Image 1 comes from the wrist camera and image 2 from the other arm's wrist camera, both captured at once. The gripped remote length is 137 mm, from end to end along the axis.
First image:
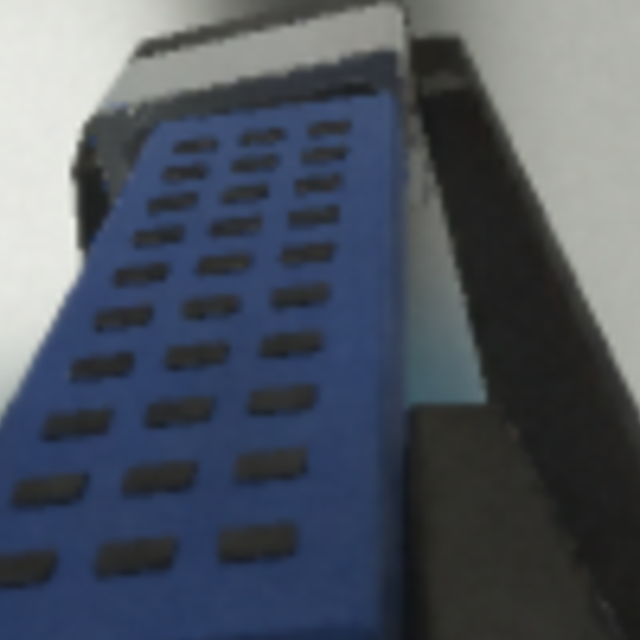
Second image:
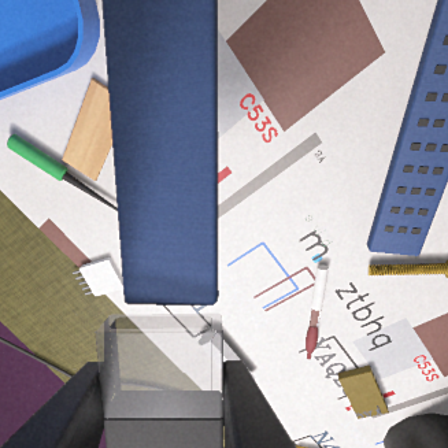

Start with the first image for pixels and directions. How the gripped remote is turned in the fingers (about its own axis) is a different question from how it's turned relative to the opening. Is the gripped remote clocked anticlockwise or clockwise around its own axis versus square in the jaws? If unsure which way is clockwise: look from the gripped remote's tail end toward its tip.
anticlockwise
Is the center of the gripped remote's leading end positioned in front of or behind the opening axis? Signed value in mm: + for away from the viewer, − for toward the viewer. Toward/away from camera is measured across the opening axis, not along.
-3.6
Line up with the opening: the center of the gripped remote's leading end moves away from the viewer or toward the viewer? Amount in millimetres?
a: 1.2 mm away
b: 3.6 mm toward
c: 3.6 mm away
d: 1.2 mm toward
c
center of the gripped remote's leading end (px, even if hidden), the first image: (280, 152)
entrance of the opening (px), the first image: (260, 160)
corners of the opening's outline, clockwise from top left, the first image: (119, 134), (375, 77), (400, 186), (148, 241)
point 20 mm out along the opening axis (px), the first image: (247, 203)
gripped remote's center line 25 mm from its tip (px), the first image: (266, 208)
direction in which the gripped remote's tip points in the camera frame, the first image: [0.05, -0.31, 0.95]
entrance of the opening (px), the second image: (161, 322)
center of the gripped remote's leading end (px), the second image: (172, 301)
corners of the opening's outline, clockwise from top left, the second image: (117, 316), (211, 315), (211, 327), (107, 329)
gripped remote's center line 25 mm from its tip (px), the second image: (169, 227)
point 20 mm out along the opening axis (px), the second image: (159, 264)
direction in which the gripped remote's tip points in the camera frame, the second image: [0.02, 0.95, 0.30]
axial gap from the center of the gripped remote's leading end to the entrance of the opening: 6.7 mm
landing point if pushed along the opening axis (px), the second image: (173, 320)
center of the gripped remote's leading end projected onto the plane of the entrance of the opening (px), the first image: (283, 139)
